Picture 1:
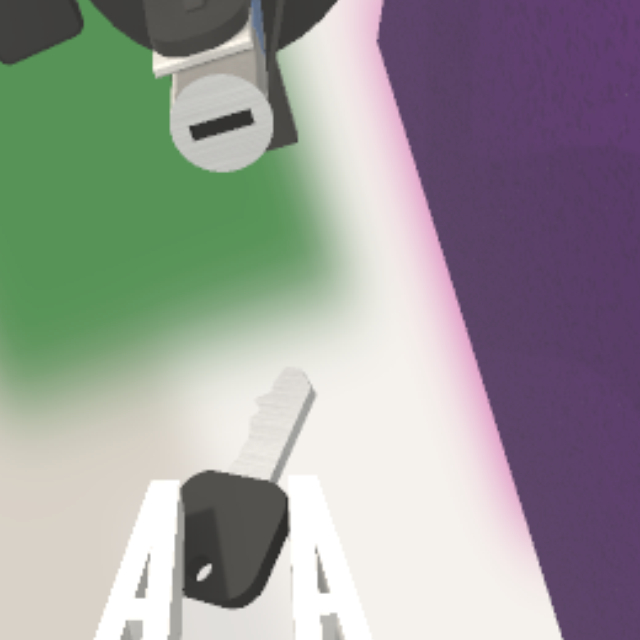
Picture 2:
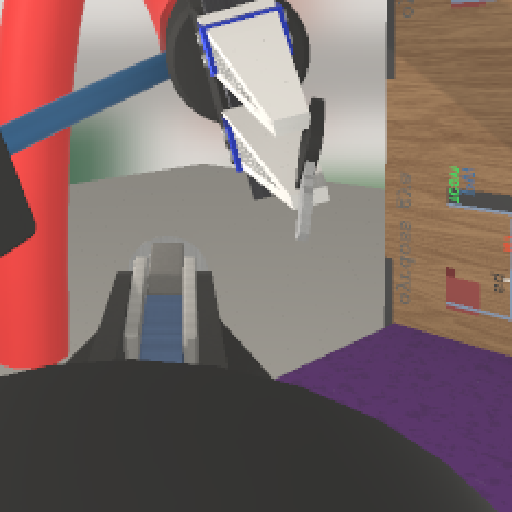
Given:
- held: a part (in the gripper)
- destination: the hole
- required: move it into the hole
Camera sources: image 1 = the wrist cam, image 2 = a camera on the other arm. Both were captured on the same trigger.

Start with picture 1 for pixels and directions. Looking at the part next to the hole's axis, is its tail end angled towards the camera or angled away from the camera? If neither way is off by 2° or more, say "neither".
away

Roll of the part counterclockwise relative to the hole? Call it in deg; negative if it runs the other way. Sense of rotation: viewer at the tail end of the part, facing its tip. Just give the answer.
+8

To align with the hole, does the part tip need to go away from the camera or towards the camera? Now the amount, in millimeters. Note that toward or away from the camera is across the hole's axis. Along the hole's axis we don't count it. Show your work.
Picture 1: tip at (296, 371), hole at (221, 125)
Picture 2: tip at (303, 237), hole at (168, 274)
Let g be the gap along the axis, d the offset away from picture 1's camera, and s the offset to the right in picture 1
s ≈ 9.3 mm
In picture 1 it looks 34.4 mm out along the axis: 0.49 g + 0.87 d - 0.05 s = 34.4
In picture 2 it looks 28.5 mm across the axis (right is positive): 0.95 d + 0.3 s = 28.5
Solving: g = 23.1 mm, d = 27.1 mm
Answer: towards, 27.1 mm

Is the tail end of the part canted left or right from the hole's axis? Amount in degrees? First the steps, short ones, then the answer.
Tip at (296, 371)
30 mm back along its center line: (216, 546)
If it were straight, that would be at (307, 528)
The difference has a component of 93.2 px left
At about 7.33 px/mm, that's 93.2 / 7.33 = 12.7 mm
Its tail end leans asin(12.7 / 30) = 25° that way, so its tip points right
Answer: left, 25°

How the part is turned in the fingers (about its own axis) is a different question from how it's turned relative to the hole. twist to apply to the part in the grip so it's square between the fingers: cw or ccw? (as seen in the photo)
cw

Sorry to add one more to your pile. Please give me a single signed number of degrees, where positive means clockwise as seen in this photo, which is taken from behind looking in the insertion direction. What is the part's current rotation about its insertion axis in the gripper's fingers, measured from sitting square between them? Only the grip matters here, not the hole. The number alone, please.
-26
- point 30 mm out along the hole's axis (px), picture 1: (222, 252)
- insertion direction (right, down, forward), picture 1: [-0.03, -0.78, 0.62]
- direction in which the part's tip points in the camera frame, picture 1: [0.39, -0.87, 0.30]
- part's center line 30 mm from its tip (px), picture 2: (310, 140)
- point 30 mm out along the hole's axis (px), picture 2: (170, 215)
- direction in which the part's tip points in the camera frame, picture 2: [-0.21, 0.67, -0.72]
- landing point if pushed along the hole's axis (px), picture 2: (323, 286)
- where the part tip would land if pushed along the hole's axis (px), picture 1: (288, 274)

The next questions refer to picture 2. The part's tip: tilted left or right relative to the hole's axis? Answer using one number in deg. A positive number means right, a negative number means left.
-15

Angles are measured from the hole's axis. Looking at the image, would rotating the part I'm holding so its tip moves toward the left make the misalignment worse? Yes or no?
Yes
